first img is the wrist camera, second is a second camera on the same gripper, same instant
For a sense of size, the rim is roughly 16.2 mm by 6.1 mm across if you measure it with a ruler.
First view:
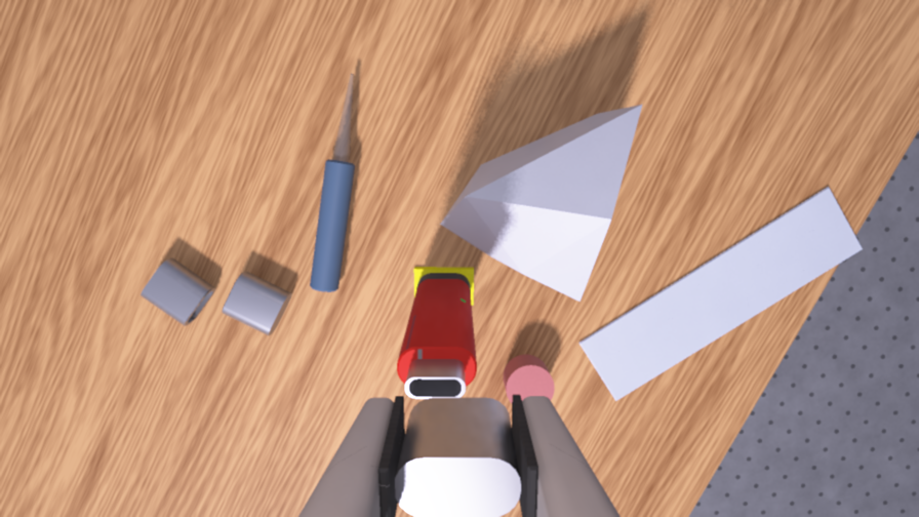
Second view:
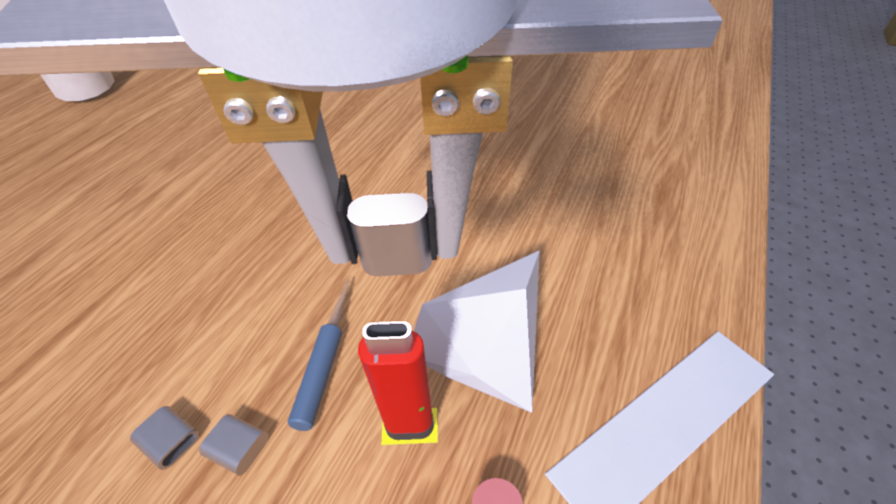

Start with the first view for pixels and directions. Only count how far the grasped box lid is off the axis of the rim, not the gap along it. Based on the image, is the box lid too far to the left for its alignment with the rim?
No
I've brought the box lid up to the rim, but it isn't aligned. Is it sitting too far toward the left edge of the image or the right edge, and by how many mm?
The right edge, 6.0 mm
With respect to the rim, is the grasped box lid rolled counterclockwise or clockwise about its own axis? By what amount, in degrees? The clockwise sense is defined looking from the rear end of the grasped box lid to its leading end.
counterclockwise, 1°
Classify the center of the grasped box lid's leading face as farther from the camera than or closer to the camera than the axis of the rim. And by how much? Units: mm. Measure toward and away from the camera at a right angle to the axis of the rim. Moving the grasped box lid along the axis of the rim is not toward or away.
closer, 7.4 mm
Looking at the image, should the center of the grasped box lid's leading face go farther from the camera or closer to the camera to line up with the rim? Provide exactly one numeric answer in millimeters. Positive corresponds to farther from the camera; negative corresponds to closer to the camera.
7.4
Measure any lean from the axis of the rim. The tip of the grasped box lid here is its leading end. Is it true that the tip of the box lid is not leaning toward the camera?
Yes
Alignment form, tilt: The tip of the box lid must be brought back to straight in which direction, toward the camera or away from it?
The tip must be brought back 2° toward the camera.
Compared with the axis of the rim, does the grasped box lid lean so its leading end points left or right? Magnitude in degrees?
right, 1°
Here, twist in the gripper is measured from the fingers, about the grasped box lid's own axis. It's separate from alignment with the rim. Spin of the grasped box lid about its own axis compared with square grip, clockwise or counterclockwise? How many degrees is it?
0°
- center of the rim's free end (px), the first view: (435, 388)
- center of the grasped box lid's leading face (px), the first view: (459, 421)
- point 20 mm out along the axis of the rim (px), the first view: (431, 428)
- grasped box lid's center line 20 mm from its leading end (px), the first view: (457, 480)
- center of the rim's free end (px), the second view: (386, 330)
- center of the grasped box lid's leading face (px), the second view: (397, 261)
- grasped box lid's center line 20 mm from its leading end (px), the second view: (388, 214)
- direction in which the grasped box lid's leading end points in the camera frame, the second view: [0.03, 0.64, 0.77]
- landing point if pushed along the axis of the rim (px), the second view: (405, 311)
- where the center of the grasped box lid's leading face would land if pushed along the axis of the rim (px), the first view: (458, 363)
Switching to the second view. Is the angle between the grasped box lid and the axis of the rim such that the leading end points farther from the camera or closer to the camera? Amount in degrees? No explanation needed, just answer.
closer, 2°
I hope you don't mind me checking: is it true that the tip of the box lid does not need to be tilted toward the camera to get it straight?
Yes
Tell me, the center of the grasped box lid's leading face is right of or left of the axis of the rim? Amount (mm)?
right, 7.6 mm
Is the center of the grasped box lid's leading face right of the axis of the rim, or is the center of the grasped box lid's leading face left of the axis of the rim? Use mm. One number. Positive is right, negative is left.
7.6
